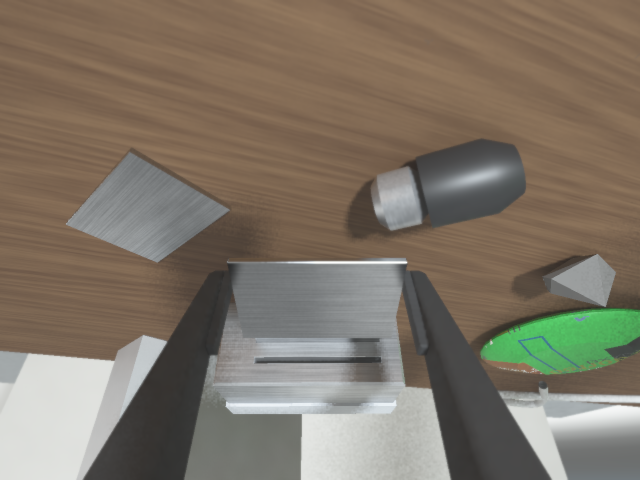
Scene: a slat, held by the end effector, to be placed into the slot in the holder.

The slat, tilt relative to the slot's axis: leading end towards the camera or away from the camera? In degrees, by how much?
14° towards
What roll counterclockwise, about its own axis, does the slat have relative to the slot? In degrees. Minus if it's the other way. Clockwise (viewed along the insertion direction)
0
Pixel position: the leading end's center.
[317, 335]
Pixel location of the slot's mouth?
[317, 359]
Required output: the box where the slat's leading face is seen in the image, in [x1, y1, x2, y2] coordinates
[243, 333, 390, 338]
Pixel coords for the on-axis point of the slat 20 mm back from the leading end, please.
[317, 296]
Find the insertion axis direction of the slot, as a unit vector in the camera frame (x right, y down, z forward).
[0.01, 0.60, 0.80]
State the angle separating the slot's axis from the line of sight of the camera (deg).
17
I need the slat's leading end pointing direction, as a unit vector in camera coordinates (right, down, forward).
[0.00, 0.77, 0.63]
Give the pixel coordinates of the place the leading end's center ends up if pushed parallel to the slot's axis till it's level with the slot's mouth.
[318, 359]
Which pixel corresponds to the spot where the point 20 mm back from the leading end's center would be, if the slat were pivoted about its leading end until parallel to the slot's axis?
[316, 310]
